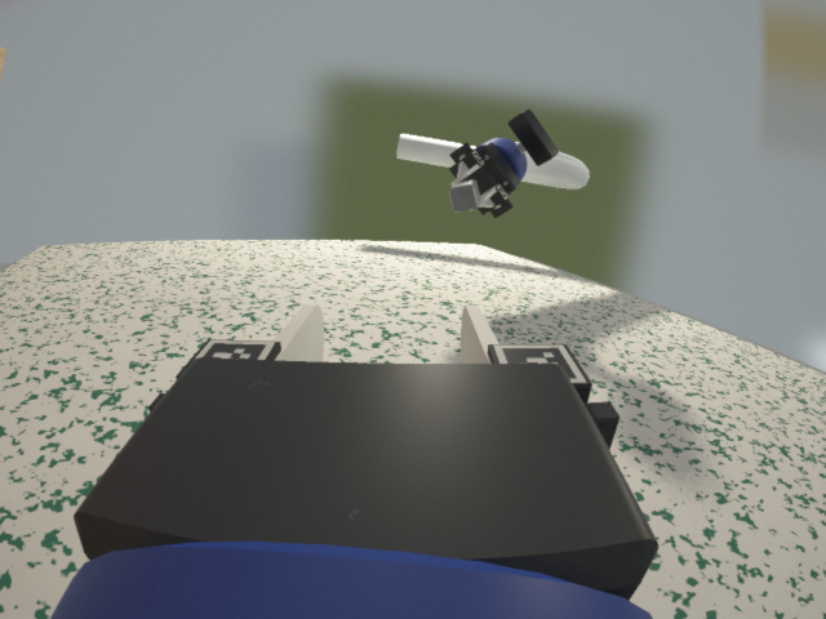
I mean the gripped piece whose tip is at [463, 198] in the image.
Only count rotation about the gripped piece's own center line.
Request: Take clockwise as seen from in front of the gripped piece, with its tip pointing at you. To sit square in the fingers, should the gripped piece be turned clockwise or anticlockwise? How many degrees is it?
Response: anticlockwise, 23°

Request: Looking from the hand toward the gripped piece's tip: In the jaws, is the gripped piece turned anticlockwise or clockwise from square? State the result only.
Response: anticlockwise

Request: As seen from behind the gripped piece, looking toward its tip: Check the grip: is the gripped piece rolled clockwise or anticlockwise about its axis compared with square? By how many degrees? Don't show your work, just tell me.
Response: anticlockwise, 23°

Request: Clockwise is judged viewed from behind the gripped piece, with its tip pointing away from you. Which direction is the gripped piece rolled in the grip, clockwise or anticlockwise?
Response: anticlockwise
